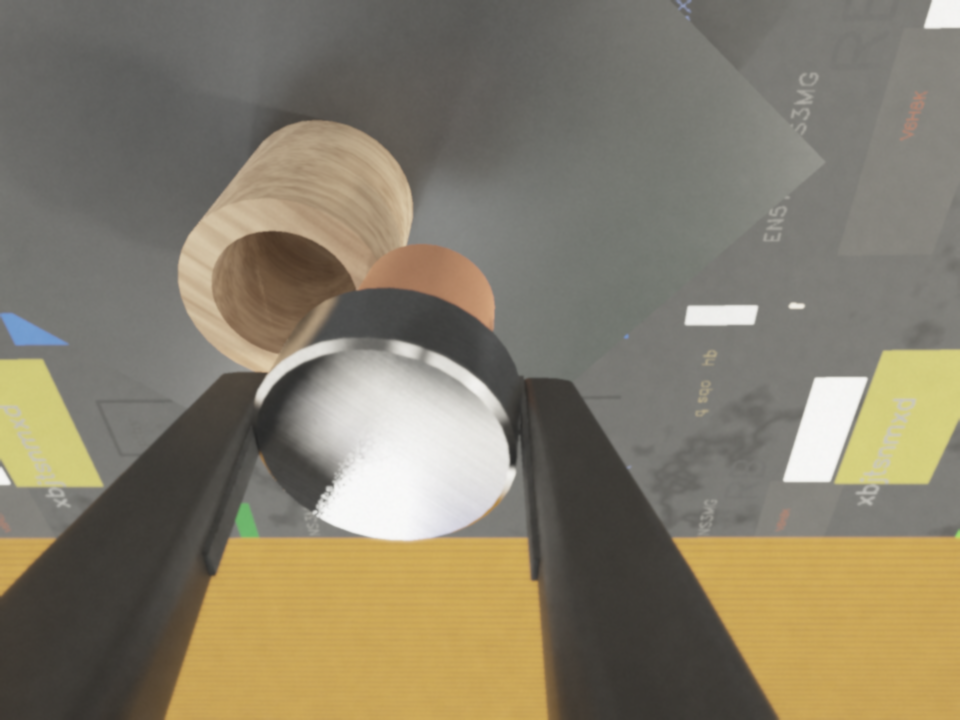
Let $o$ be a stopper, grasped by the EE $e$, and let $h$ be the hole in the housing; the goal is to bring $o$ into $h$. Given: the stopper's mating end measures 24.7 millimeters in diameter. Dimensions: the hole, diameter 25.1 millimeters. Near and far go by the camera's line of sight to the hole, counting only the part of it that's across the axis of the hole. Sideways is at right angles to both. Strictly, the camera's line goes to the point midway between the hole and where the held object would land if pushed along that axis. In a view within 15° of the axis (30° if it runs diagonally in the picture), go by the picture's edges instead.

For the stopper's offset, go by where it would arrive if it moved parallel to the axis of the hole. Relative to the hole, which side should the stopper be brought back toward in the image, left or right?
Left

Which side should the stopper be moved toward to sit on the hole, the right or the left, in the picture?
left

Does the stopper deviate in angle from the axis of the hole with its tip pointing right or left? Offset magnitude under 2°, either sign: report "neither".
Right
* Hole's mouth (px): (285, 297)
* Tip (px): (428, 304)
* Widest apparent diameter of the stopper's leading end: 133 px
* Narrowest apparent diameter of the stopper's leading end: 111 px
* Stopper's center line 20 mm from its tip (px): (406, 374)
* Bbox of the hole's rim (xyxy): [211, 230, 358, 356]
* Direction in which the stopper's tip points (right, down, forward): [0.10, -0.58, 0.81]
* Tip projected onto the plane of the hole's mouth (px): (428, 301)
